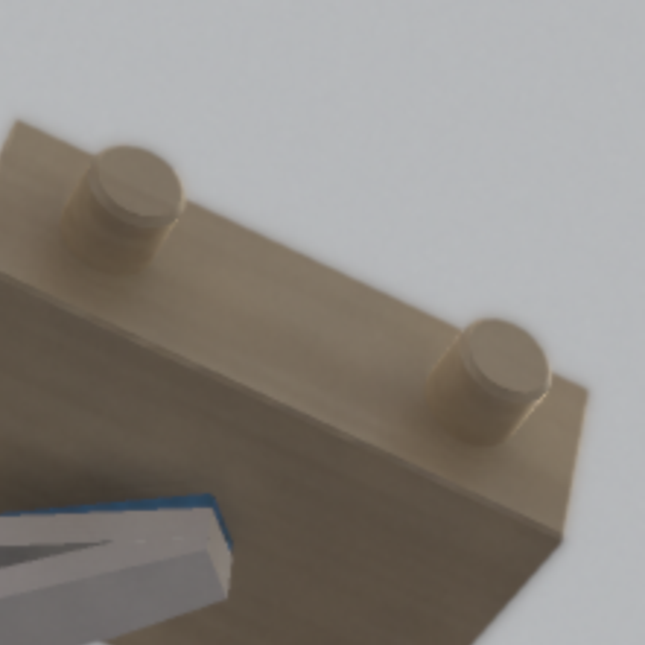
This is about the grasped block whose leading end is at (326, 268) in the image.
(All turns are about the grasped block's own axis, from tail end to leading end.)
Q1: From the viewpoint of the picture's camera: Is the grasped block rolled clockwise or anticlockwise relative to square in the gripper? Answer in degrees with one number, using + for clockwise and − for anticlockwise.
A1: 8

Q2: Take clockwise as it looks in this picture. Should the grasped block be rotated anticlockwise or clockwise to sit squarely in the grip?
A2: Anticlockwise

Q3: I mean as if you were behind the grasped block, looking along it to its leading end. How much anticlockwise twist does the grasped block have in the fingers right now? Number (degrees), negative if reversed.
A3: 8

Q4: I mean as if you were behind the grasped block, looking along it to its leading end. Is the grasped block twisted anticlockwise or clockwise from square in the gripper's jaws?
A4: Anticlockwise
